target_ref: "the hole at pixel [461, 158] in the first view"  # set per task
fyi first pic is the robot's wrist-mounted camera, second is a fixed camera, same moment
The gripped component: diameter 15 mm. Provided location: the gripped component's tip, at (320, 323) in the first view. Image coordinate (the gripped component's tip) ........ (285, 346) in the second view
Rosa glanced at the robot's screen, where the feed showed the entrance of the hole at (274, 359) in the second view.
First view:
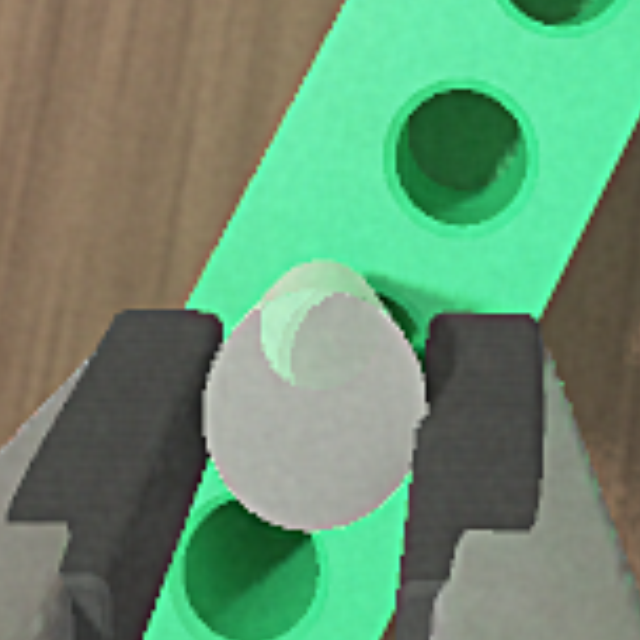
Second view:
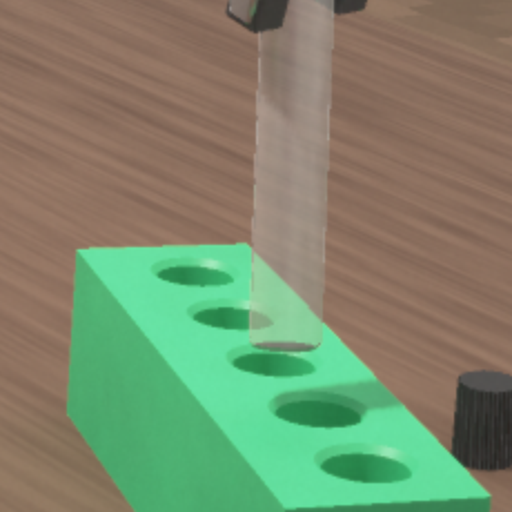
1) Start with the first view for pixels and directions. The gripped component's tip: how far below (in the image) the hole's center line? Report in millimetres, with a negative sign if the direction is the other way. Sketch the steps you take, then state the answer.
Tip at (320, 323), hole at (461, 158)
Gap along the axis ≈ 12.1 mm
Pushed straight in, it lands at (330, 303)
Its miss has a component of 146.2 px down in the image
Scale that way ≈ 7.78 px/mm
Offset = 146.2 / 7.78 = 18.8 mm
So: 18.8
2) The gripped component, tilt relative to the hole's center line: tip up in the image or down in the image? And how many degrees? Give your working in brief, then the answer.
Tip at (320, 323)
50 mm back along its center line: (318, 359)
If it were straight, that would be at (261, 446)
The difference has a component of 84.8 px up in the image
At about 11.67 px/mm, that's 84.8 / 11.67 = 7.3 mm
Its rear end leans asin(7.3 / 50) = 8° that way, so its tip points down in the image
So: Down, 8°
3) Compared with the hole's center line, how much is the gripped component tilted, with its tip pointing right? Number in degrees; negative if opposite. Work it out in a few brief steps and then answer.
Tip at (320, 323)
50 mm back along its center line: (318, 359)
If it were straight, that would be at (261, 446)
The difference has a component of 54.5 px right
At about 11.01 px/mm, that's 54.5 / 11.01 = 5.0 mm
Its rear end leans asin(5.0 / 50) = 6° that way, so its tip points left
So: -6
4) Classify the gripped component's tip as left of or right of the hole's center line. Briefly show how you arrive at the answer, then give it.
Tip at (320, 323), hole at (461, 158)
Gap along the axis ≈ 12.1 mm
Pushed straight in, it lands at (330, 303)
Its miss has a component of 130.4 px left
Scale that way ≈ 7.48 px/mm
Offset = 130.4 / 7.48 = 17.4 mm
So: Left
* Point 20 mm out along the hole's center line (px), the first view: (459, 175)
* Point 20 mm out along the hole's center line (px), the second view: (281, 271)
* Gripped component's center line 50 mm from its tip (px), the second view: (293, 105)
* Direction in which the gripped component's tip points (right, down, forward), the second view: [-0.04, 1.00, 0.06]
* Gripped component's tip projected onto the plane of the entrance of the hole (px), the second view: (280, 402)
